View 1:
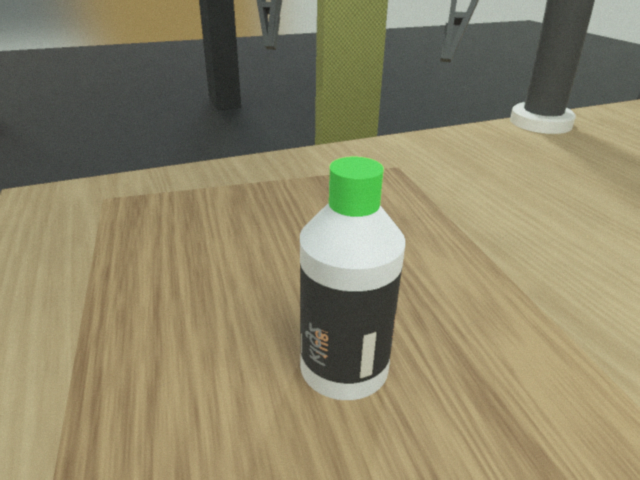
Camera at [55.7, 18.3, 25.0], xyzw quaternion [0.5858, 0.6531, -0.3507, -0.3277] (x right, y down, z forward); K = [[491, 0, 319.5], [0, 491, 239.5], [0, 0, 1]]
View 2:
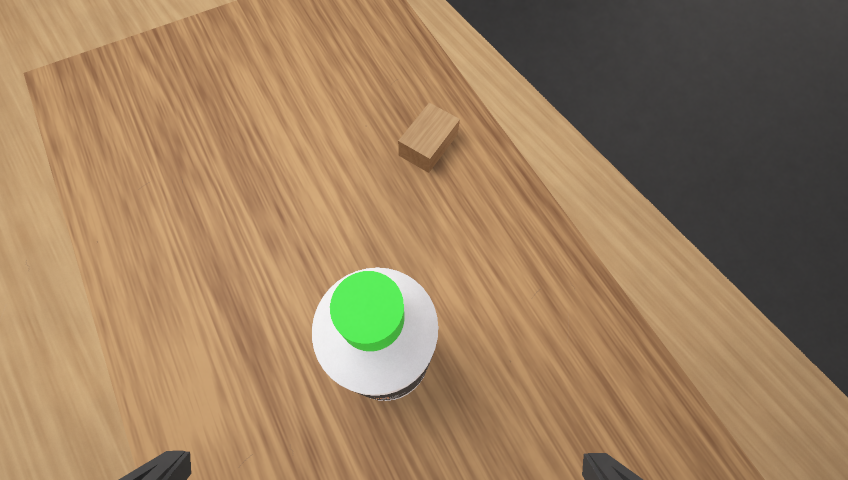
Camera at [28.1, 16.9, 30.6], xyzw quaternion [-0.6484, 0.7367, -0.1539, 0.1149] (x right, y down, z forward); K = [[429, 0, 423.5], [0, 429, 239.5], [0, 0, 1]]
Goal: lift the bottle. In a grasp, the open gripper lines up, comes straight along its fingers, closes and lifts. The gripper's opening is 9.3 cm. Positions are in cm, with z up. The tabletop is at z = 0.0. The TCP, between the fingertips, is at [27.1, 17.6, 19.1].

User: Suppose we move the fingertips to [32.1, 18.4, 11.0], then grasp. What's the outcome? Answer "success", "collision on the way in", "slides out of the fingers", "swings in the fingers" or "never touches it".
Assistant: success

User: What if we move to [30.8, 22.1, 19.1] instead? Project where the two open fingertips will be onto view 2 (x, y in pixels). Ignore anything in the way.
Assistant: [19, 329] and [379, 333]

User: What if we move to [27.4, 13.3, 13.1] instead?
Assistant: [384, 419] and [628, 420]
